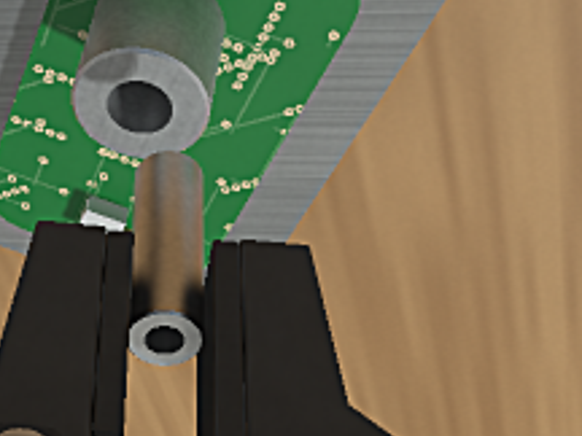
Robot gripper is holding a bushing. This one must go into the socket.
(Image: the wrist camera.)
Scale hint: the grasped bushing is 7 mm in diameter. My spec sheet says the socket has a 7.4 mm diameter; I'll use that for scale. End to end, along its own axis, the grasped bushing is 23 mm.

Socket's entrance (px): (139, 107)
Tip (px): (168, 178)
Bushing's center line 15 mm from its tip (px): (166, 278)
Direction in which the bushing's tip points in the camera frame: [0.06, -0.72, 0.69]
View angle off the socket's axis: 40°
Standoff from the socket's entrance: 12.2 mm
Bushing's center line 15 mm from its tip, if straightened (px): (146, 286)
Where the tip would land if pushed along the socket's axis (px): (184, 102)
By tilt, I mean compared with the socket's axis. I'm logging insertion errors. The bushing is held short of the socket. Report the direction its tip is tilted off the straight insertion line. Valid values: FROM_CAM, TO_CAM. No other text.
FROM_CAM
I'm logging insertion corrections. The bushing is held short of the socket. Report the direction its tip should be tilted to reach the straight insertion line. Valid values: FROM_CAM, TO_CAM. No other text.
TO_CAM
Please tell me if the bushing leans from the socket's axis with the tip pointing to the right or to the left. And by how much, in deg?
6° left
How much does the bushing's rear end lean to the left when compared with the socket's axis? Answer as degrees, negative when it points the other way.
-6
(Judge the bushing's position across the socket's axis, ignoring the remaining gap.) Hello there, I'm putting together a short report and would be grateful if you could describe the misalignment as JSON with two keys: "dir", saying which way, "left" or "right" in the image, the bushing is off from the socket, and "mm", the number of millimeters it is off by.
{"dir": "right", "mm": 4.6}
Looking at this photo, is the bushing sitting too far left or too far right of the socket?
It's sitting too far right.
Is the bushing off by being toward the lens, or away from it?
Toward the lens, 2.1 mm.
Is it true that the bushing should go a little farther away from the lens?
Yes
